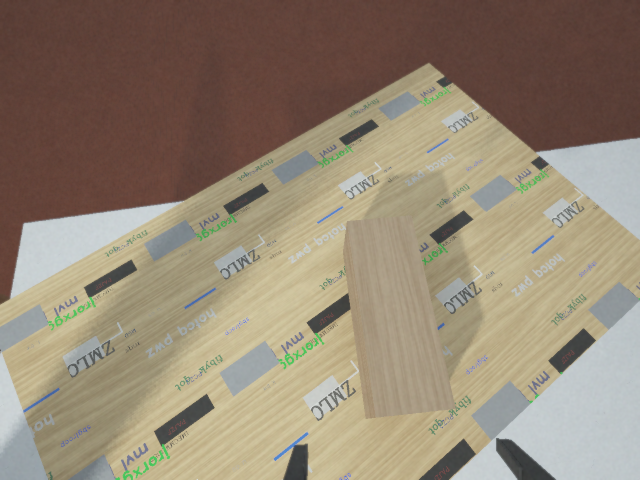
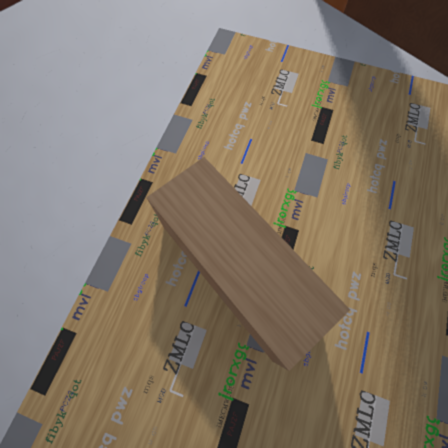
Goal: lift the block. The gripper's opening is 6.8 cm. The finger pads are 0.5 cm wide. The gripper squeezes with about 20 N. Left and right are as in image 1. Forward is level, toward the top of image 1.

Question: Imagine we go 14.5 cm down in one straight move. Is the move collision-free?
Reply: Yes
